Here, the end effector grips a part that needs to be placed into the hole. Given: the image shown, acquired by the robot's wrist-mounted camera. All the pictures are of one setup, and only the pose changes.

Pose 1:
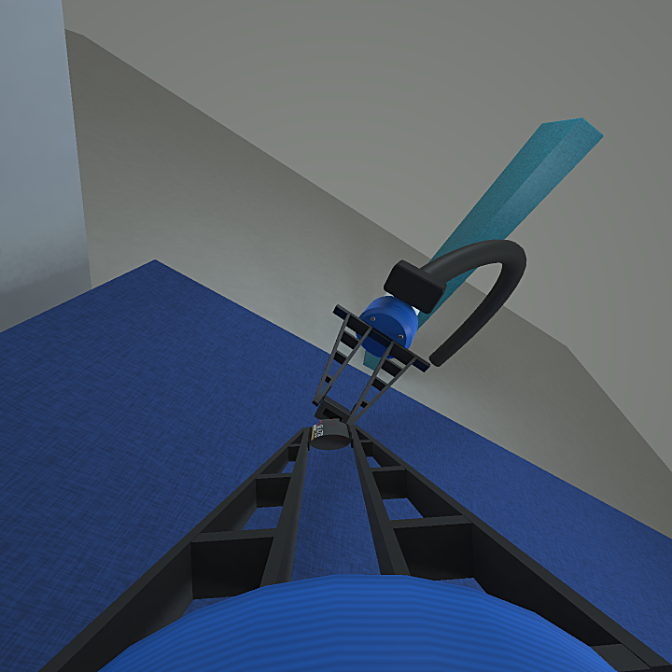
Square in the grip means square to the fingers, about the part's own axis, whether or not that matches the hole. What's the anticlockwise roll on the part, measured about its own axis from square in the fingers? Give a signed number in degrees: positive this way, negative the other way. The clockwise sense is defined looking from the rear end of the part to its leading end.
0

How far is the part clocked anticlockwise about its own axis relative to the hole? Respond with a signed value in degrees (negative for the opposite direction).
33

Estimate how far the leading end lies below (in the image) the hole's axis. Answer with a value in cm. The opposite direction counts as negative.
-0.09

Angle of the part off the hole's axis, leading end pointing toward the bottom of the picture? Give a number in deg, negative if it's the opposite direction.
-5

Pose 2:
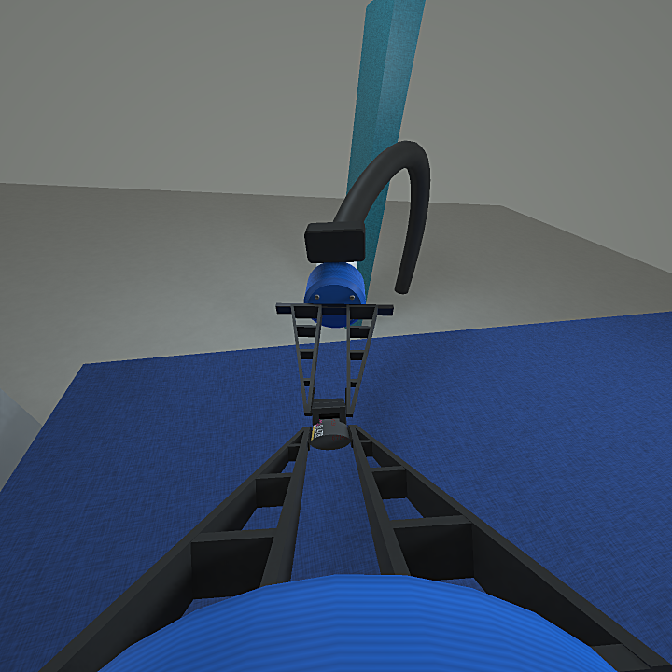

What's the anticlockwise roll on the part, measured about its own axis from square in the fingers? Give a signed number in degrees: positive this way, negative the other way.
0

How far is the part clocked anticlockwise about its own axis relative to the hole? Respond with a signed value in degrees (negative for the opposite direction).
0

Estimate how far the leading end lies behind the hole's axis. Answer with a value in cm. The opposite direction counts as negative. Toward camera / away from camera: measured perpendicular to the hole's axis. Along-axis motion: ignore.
0.00

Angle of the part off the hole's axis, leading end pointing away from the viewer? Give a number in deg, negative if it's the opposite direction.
0

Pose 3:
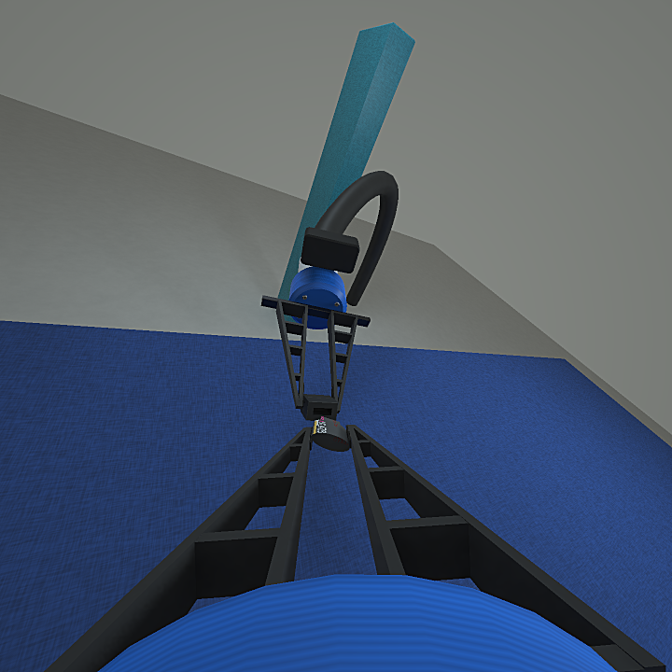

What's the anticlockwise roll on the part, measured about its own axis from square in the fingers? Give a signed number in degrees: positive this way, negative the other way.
-20

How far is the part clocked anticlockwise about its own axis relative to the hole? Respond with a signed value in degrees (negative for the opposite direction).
-11

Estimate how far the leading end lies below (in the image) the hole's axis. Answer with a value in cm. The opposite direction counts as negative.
-0.11

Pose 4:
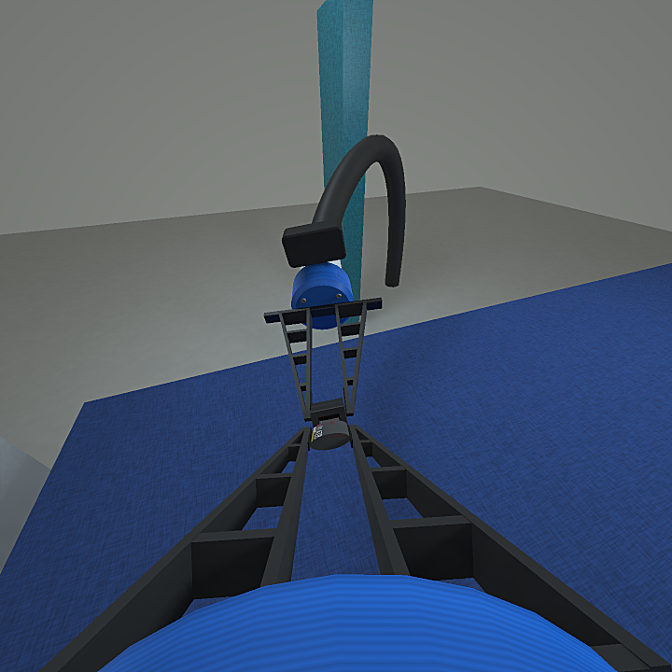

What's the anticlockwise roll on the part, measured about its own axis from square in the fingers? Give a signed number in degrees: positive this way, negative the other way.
8

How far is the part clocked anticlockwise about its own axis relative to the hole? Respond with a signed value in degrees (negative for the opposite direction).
0

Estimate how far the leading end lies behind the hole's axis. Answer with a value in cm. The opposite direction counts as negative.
0.03

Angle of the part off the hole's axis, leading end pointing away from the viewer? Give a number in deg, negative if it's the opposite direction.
0
